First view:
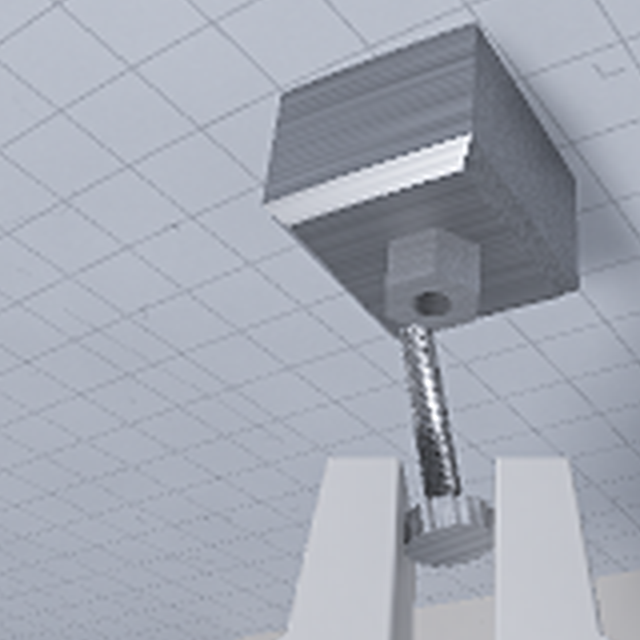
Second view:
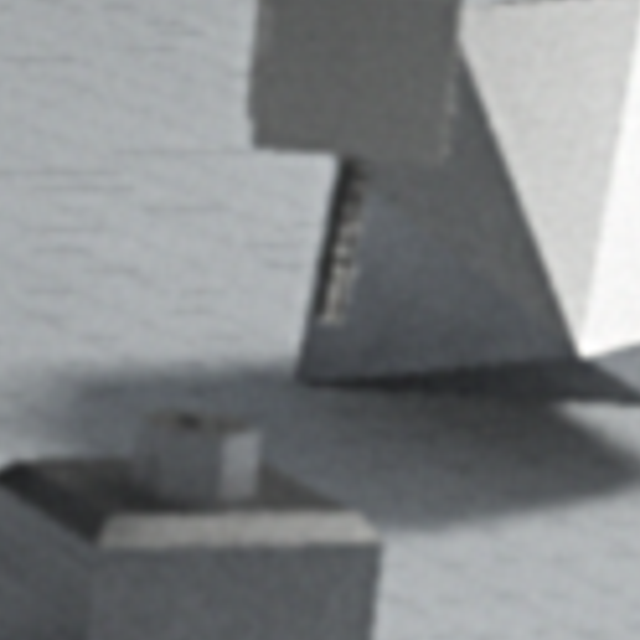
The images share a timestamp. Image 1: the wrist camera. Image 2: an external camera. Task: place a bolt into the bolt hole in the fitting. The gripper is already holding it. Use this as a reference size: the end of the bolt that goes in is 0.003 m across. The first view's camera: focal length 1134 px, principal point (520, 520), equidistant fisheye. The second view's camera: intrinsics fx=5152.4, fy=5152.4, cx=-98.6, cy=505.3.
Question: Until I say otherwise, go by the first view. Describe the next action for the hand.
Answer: Tilt the bolt's back end 10° left and 5° away from the camera, pivoting on its tip. Move the bolt 1 mm right and 9 mm away from the camera. Then push it straight in.
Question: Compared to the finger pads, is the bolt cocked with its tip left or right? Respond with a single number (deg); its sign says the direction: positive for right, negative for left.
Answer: -10
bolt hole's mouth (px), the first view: (431, 304)
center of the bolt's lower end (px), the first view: (416, 334)
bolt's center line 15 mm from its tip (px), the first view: (441, 485)
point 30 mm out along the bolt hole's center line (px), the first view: (419, 599)
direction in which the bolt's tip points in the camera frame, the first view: [-0.18, -0.87, 0.46]
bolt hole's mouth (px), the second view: (199, 422)
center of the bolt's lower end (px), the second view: (326, 316)
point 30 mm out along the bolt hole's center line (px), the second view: (236, 61)
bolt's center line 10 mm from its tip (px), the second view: (348, 203)
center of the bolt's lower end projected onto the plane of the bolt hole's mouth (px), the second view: (313, 432)
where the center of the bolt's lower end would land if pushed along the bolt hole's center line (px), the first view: (421, 244)
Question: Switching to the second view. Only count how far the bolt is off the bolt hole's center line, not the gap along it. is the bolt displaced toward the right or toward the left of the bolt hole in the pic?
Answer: toward the right
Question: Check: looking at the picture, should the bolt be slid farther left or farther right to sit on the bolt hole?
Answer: Farther left
